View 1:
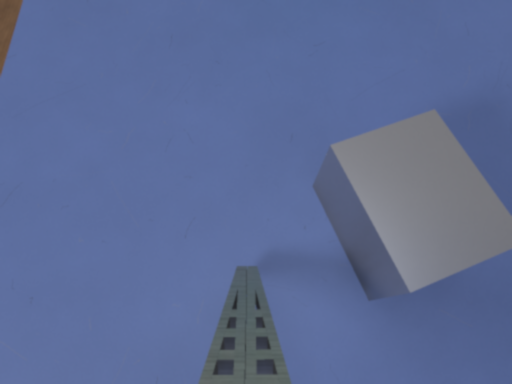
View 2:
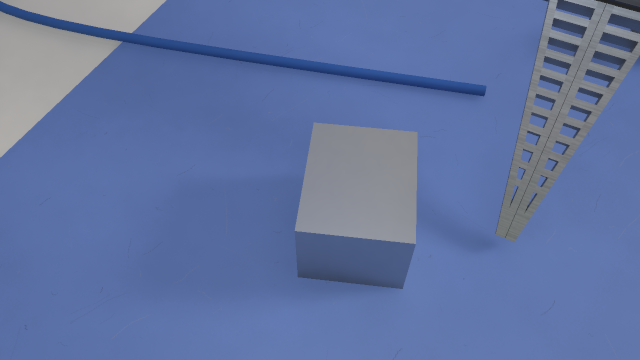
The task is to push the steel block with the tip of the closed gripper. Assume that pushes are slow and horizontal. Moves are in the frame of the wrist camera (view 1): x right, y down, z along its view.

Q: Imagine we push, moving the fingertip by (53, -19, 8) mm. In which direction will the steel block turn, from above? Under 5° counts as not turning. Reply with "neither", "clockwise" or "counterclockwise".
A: neither

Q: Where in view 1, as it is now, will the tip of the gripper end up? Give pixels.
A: (362, 226)

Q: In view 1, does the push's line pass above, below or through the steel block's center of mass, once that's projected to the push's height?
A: Through it
